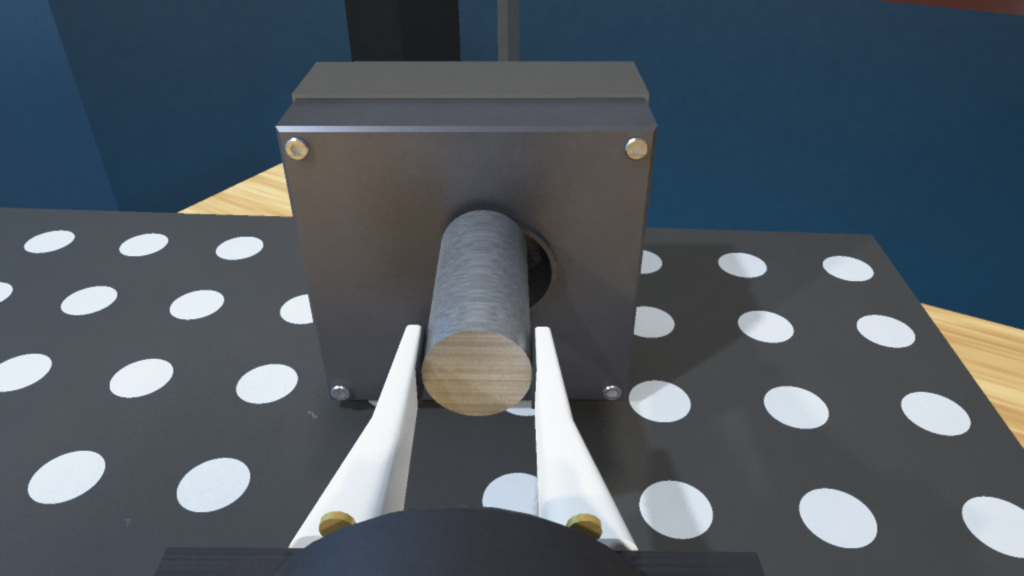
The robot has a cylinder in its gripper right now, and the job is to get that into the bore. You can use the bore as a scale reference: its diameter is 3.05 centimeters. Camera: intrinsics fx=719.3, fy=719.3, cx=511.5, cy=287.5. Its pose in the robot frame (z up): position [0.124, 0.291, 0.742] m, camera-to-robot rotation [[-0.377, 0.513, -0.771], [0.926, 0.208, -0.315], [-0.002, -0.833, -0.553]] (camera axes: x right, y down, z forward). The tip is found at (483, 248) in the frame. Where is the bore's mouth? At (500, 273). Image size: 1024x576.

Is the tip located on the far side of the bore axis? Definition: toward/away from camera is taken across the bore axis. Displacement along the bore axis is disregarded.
no
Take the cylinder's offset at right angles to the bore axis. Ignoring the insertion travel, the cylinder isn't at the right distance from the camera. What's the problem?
It's too close to the camera.
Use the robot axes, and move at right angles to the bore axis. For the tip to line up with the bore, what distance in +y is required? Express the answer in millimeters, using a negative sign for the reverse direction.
4.4
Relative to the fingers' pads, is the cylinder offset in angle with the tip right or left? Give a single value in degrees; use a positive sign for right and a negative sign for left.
0
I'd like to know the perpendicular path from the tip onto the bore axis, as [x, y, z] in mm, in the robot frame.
[-1.8, 4.4, -8.9]
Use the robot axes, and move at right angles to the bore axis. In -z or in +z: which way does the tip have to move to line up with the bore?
-z
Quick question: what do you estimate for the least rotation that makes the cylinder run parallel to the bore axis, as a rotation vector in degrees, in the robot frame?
[0, 1, 0]
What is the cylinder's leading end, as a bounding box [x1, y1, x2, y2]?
[441, 210, 526, 284]
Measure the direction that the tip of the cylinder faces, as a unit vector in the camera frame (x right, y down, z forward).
[-0.01, -0.54, 0.84]
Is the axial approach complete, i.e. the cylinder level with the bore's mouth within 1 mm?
yes
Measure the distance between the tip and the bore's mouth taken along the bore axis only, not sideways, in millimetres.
0.3
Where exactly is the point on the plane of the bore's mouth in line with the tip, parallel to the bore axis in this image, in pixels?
(483, 247)
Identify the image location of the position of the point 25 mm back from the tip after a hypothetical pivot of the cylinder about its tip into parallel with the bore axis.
(480, 296)
